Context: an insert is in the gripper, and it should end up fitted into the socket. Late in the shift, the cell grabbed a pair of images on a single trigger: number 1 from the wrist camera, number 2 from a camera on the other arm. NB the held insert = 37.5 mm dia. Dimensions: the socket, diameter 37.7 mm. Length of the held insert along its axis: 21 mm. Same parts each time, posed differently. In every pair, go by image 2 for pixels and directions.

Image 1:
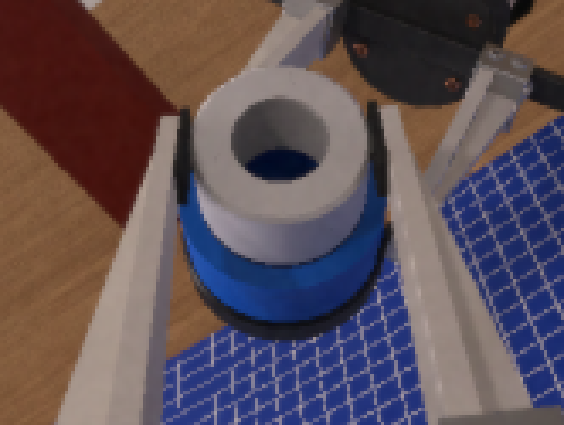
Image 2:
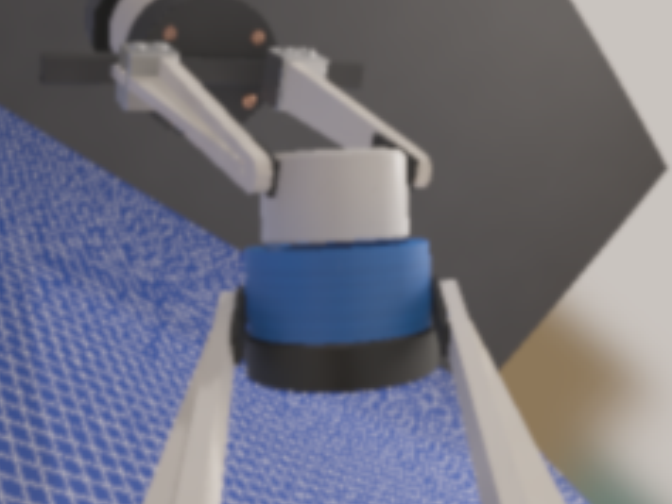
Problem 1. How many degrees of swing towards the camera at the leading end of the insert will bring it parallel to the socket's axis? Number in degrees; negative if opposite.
0

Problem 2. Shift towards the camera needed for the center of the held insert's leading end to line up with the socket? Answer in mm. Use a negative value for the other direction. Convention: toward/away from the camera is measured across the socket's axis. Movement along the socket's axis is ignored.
0.0

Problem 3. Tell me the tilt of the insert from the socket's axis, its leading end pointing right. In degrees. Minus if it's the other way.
0
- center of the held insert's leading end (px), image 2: x=335, y=237
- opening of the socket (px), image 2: x=335, y=244
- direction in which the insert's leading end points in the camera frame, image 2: [0.04, 1.00, 0.07]

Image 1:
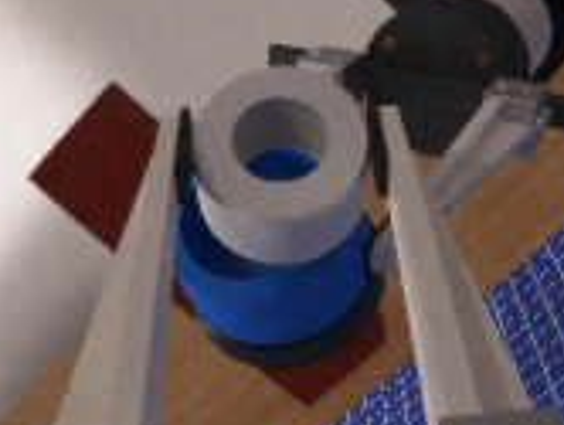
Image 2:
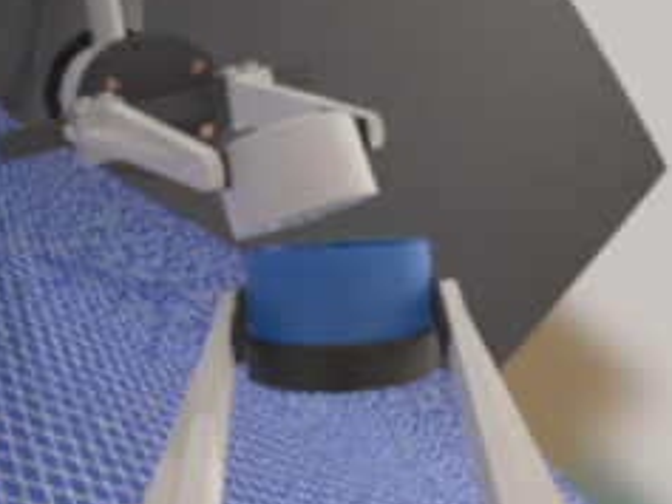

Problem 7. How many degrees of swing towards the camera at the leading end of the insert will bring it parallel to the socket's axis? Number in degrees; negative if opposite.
-5

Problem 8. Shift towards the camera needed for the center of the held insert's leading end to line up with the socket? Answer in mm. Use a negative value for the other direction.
-3.0

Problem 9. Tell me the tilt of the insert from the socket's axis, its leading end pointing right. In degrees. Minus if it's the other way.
15
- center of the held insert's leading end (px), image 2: x=306, y=215
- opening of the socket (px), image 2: x=335, y=244
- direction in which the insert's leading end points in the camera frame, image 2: [0.31, 0.95, 0.01]

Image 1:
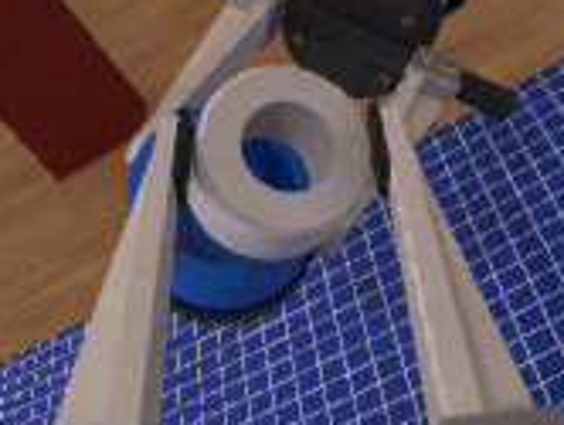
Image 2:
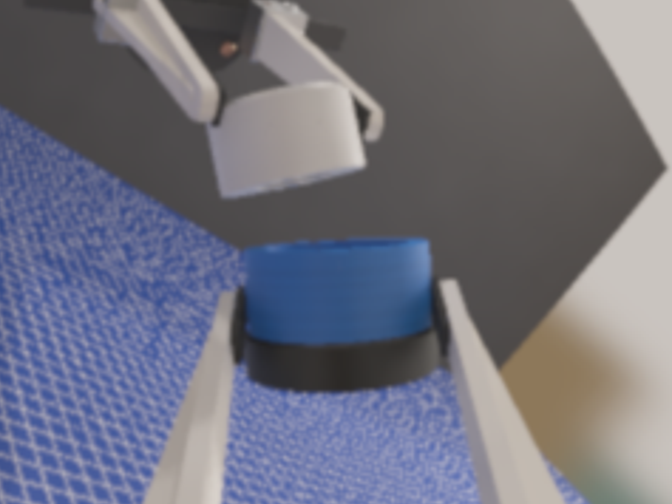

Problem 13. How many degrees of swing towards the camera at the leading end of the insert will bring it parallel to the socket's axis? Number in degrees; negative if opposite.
-1

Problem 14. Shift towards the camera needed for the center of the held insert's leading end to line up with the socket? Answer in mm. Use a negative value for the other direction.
-0.3

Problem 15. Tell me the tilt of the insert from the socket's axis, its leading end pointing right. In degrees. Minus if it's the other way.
9
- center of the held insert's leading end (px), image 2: x=293, y=181
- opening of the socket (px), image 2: x=335, y=244
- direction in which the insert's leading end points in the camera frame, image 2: [0.21, 0.98, 0.06]
